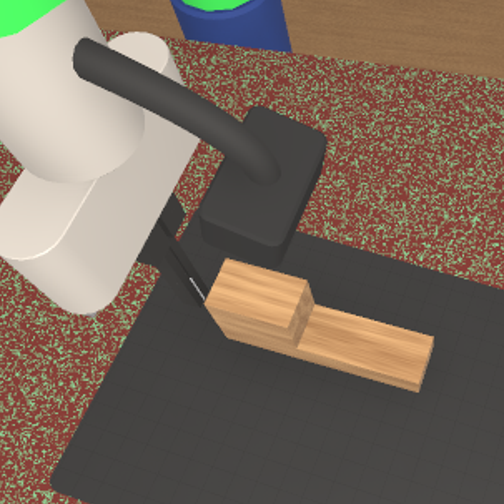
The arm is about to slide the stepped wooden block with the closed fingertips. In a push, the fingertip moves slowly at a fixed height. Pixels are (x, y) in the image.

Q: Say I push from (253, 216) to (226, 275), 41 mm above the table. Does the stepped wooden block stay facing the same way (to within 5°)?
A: No
